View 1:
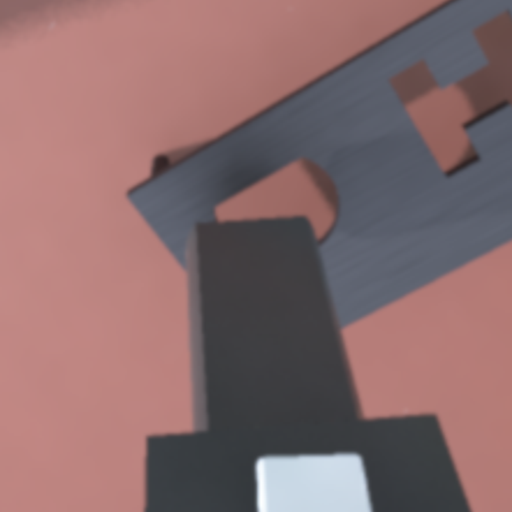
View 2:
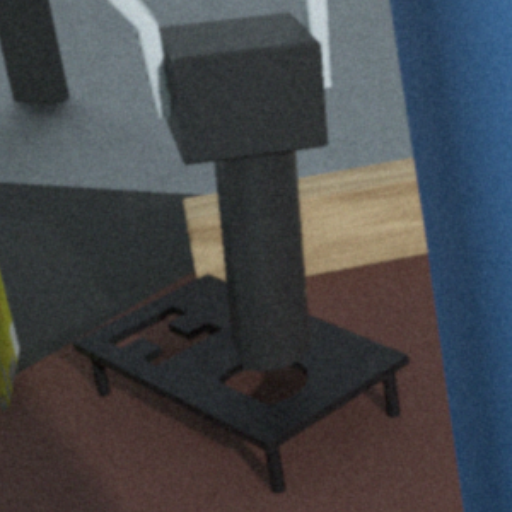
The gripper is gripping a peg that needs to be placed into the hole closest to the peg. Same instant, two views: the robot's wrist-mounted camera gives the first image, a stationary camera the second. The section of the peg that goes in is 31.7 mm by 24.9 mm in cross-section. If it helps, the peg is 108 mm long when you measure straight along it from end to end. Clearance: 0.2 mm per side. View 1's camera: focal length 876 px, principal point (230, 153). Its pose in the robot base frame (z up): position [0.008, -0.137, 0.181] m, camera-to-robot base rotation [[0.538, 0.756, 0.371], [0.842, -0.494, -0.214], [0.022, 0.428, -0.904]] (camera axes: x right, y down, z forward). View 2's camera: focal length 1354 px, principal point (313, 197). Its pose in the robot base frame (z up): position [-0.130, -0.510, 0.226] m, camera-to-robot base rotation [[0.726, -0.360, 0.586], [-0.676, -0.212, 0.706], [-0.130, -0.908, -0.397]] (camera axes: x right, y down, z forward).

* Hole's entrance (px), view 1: (277, 209)
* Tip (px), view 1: (251, 250)
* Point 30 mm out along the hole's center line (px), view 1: (286, 274)
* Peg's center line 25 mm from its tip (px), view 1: (262, 318)
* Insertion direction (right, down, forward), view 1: [-0.02, -0.43, 0.90]
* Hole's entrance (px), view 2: (262, 381)
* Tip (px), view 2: (264, 348)
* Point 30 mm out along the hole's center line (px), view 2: (249, 304)
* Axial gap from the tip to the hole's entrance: 16.4 mm
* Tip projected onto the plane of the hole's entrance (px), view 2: (271, 390)
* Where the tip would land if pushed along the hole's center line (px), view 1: (248, 216)

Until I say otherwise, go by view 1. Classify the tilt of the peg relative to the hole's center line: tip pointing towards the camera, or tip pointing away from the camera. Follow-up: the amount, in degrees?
4° towards

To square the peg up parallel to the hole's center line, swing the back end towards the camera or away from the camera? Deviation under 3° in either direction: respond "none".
Towards

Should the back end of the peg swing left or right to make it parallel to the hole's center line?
Left

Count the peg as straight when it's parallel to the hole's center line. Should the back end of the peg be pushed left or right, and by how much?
Left, 2°

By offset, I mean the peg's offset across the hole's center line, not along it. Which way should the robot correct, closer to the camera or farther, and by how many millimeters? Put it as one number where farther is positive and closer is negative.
-1.1 mm

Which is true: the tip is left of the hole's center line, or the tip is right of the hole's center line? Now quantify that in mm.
7.4 mm left

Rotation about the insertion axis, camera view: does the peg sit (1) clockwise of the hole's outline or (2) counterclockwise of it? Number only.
1

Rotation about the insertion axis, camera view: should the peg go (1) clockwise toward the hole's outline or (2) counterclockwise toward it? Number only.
2
